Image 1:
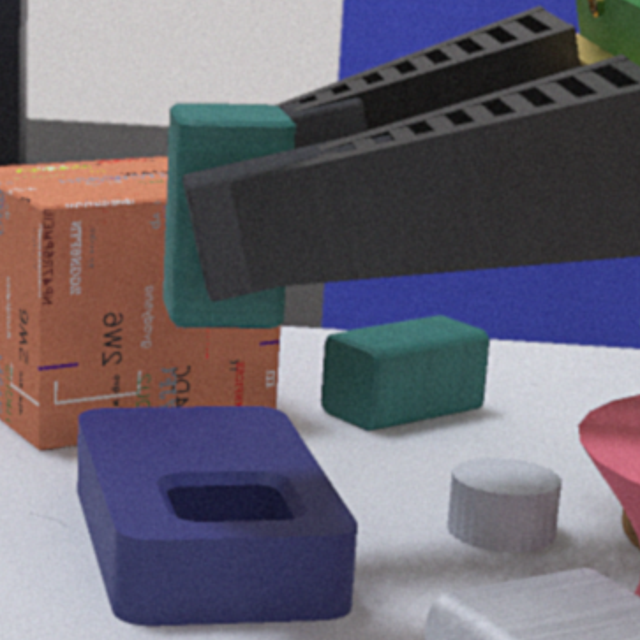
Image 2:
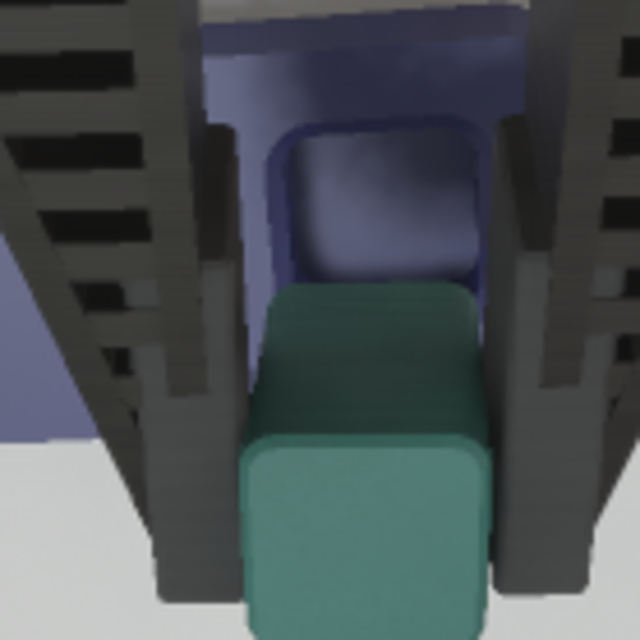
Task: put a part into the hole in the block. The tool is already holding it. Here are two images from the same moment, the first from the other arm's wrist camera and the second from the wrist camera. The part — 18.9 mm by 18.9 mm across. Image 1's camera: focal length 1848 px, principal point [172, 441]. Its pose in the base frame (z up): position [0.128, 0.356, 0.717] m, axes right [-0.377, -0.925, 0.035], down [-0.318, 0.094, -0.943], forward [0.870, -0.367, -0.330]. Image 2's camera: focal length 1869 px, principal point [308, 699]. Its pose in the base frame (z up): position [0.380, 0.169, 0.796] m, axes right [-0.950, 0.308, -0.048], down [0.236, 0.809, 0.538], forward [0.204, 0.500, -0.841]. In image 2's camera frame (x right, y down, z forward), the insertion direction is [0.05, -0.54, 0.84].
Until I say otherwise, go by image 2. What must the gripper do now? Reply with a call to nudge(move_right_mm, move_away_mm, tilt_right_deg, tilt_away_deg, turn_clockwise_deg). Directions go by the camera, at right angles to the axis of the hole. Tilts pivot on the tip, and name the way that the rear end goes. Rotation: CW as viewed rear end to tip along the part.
nudge(0.4, -2.8, 0, 0, -3)

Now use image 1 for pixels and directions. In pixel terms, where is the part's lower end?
[222, 314]

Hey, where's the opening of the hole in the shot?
[230, 495]

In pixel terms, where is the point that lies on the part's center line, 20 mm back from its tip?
[227, 197]

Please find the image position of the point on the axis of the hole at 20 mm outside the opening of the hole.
[235, 386]

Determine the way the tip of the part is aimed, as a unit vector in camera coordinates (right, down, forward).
[-0.03, 0.94, 0.33]

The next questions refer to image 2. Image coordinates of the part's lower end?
[373, 378]

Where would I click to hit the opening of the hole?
[383, 233]

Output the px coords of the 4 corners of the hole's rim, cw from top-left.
[279, 143], [476, 130], [482, 318], [295, 328]

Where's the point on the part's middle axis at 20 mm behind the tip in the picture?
[368, 472]

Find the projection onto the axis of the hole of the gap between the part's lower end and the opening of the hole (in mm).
32.6

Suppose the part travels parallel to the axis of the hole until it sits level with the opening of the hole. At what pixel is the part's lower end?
[378, 258]

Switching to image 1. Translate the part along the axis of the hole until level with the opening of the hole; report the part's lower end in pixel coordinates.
[214, 494]
